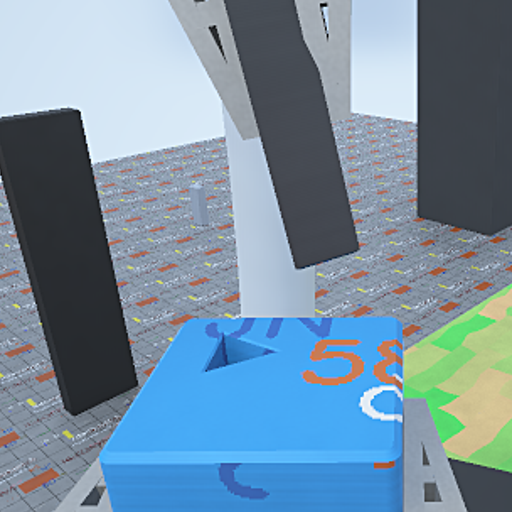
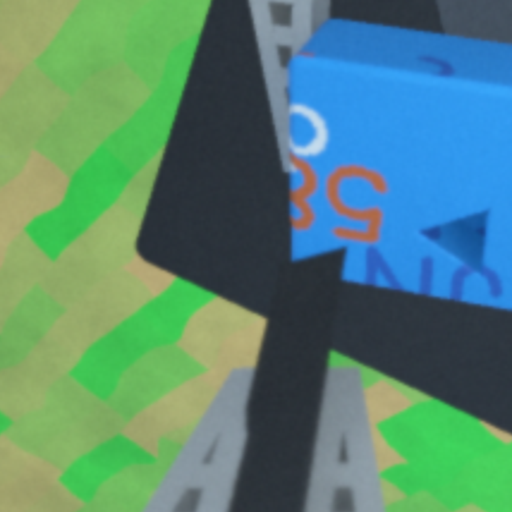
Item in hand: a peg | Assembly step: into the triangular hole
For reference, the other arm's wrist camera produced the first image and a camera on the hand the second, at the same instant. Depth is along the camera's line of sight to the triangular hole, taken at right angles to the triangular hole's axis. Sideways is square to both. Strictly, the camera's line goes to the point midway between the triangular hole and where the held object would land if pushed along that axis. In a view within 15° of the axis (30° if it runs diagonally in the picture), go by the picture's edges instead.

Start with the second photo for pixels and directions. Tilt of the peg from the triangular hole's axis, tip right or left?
Left

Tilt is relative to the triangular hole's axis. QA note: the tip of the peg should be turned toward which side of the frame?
Right

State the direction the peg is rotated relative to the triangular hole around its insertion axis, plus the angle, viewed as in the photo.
clockwise, 6.8°

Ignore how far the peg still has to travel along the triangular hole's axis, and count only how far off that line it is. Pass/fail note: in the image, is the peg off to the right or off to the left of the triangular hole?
Off to the left
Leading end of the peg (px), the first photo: (323, 257)
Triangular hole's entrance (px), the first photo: (235, 350)
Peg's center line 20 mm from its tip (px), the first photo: (288, 117)
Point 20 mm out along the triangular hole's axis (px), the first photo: (219, 235)
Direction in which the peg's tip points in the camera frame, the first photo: [0.19, 0.92, 0.34]
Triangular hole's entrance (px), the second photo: (461, 240)
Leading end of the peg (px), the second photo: (322, 268)
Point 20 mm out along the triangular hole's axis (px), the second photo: (434, 323)
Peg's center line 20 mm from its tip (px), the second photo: (301, 381)
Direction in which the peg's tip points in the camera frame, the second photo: [0.00, -0.59, 0.81]
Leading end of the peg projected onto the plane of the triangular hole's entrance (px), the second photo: (359, 198)
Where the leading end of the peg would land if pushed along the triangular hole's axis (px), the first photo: (330, 364)

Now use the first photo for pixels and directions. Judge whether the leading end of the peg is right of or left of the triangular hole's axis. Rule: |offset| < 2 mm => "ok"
Right
